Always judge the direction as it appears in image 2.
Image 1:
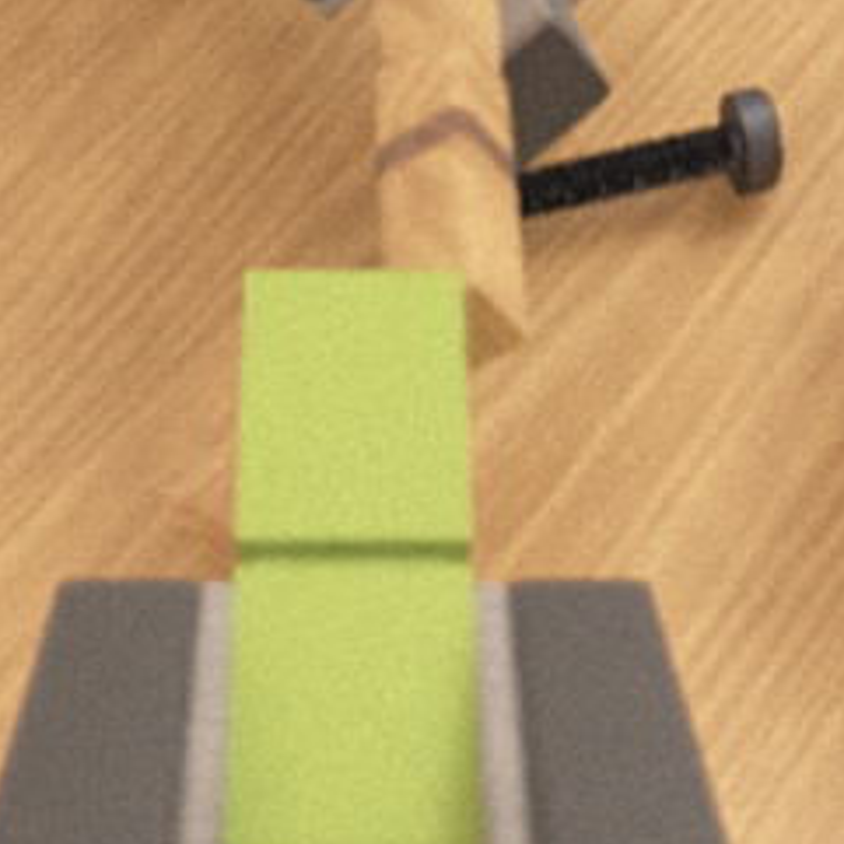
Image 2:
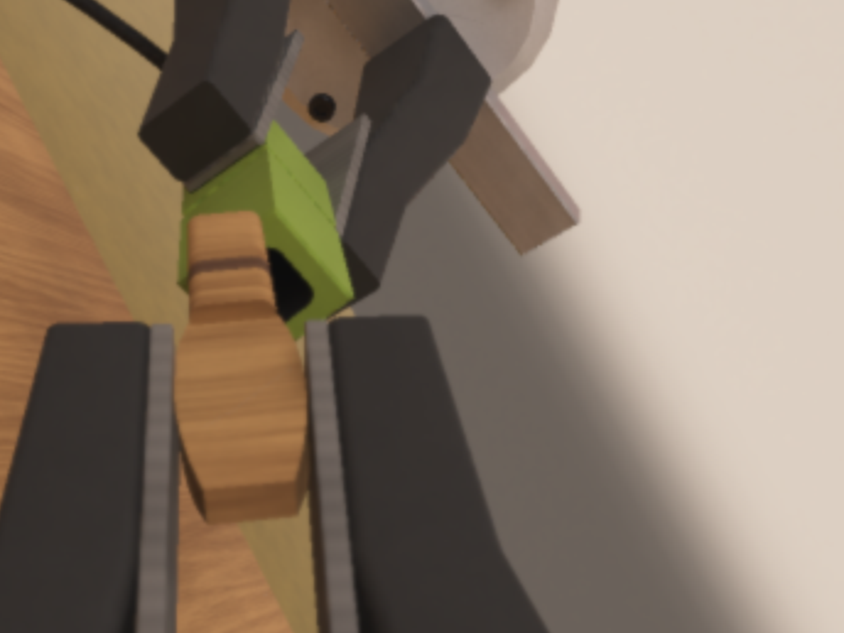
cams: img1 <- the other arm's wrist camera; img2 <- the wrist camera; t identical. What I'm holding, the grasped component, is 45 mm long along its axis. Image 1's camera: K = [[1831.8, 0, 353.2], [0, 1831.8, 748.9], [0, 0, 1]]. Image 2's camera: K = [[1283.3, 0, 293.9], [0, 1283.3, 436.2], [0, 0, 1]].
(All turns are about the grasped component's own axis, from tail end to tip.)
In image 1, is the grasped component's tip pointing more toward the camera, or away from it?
Toward
